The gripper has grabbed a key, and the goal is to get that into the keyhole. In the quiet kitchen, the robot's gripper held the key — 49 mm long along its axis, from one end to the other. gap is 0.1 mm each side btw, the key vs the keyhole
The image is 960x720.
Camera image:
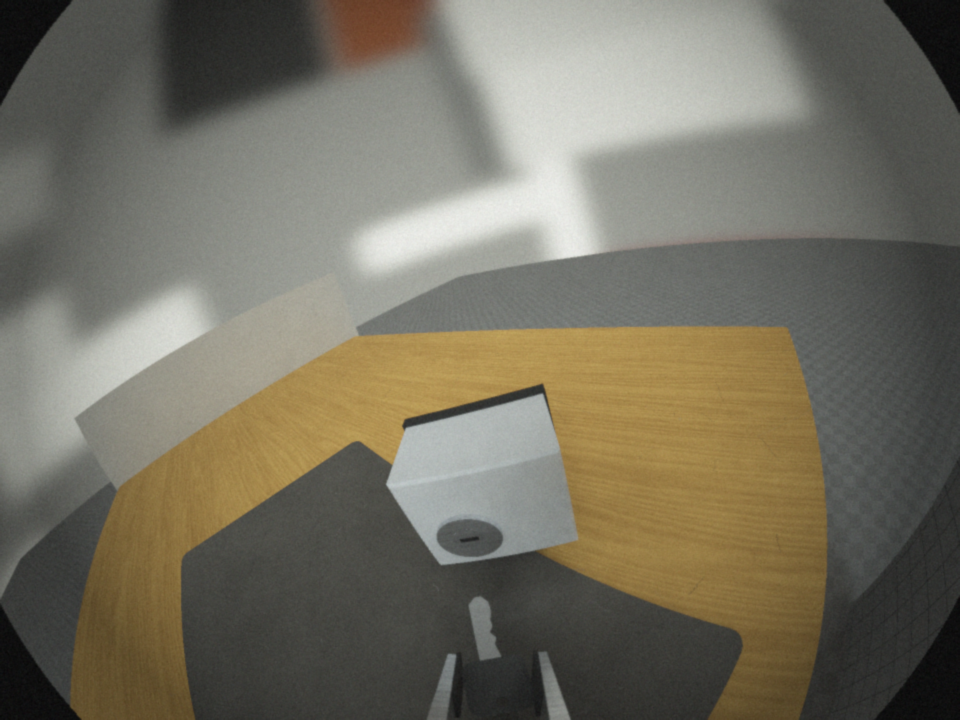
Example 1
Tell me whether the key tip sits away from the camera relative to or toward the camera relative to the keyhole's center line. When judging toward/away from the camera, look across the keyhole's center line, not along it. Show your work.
Tip at [477, 598], keyhole at [469, 539]
Gap along the axis ≈ 22.3 mm
Pushed straight in, it lands at [478, 554]
Its miss has a component of 14.4 px away from the camera
Scale that way ≈ 1.3 px/mm
Offset = 14.4 / 1.3 = 11.1 mm
=> Away
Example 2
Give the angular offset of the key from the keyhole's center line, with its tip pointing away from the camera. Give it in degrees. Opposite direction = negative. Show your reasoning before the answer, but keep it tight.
Tip at [477, 598]
30 mm back along its center line: [493, 666]
If it were straight, that would be at [476, 667]
The difference has a component of 1.1 px away from the camera
At about 0.66 px/mm, that's 1.1 / 0.66 = 1.7 mm
Its rear end leans asin(1.7 / 30) = 3° that way, so its tip points toward the camera
=> -3
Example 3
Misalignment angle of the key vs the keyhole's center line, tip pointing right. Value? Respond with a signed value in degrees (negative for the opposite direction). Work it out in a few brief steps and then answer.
Tip at [477, 598]
30 mm back along its center line: [493, 666]
If it were straight, that would be at [476, 667]
The difference has a component of 17.3 px right
At about 2.94 px/mm, that's 17.3 / 2.94 = 5.9 mm
Its rear end leans asin(5.9 / 30) = 11° that way, so its tip points left
=> -11
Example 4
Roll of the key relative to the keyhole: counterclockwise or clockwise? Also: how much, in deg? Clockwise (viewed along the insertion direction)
14 degrees clockwise
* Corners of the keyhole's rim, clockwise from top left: [459, 539], [478, 536], [480, 539], [461, 542]
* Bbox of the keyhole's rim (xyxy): [459, 536, 480, 542]
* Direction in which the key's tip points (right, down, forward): [-0.18, -0.42, 0.89]
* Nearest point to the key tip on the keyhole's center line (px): [467, 585]
